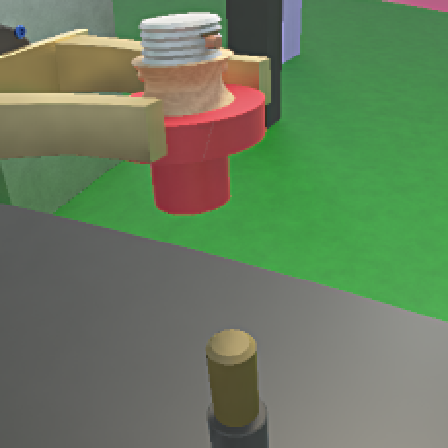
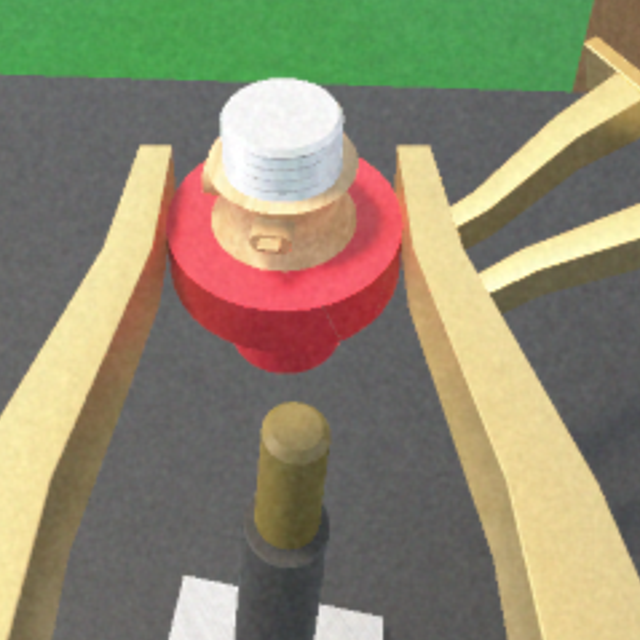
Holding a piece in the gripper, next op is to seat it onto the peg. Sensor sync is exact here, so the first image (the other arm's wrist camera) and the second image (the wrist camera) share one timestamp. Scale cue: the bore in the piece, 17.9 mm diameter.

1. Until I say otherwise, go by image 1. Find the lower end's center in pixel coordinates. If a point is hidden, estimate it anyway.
(192, 199)
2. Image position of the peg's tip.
(230, 342)
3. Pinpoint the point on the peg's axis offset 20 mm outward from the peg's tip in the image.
(226, 294)
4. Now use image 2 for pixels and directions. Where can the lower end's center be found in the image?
(286, 326)
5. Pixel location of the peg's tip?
(296, 426)
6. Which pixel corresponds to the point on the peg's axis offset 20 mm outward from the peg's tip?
(303, 365)
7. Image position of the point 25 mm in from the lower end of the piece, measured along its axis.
(284, 234)
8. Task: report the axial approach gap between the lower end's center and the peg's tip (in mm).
46.6 mm
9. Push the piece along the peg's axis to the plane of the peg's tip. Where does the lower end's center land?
(271, 480)
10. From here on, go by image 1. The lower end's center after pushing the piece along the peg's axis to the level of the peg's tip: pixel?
(204, 319)
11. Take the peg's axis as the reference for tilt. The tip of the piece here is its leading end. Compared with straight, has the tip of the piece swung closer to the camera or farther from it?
closer
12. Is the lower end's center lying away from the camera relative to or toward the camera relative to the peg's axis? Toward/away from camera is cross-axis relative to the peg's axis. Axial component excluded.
Away
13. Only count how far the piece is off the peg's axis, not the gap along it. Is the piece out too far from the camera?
Yes
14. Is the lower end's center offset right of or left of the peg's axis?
Left
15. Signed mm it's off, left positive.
7.7 mm
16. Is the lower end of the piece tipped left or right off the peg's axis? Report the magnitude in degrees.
0 deg
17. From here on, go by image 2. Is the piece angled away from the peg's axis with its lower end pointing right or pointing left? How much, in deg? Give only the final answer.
Right, 4 deg
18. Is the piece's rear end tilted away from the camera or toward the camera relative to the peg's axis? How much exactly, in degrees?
Toward, 4 deg
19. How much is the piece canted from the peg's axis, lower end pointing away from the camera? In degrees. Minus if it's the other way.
4
